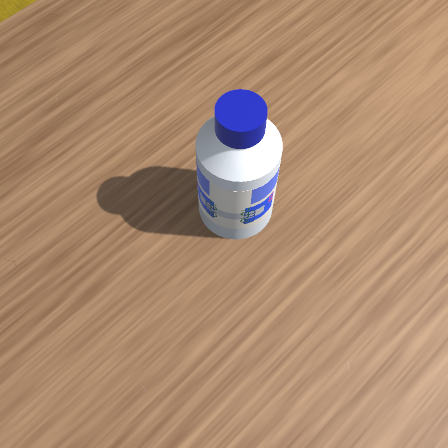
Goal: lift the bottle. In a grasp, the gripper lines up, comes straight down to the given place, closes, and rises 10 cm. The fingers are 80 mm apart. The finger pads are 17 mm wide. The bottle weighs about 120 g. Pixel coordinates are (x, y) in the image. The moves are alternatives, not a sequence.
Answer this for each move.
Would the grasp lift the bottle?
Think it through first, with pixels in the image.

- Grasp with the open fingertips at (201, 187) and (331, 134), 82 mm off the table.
Way in: clear.
The fingers overlap it by 22 mm from their tips.
They meet a corner or a slope.
That's too steep for friction to hold.
Answer: No

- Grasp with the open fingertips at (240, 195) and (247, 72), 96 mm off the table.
Way in: clear.
The fingers overlap it by 8 mm from their tips.
Width at the pads: 28 mm
Once gripped, the pads press on it head-on.
Weight: about 120 g
Center of mass: (237, 171), 2 mm horizontally from the middle of where it's gripped
The pads can hold that.
Answer: Yes
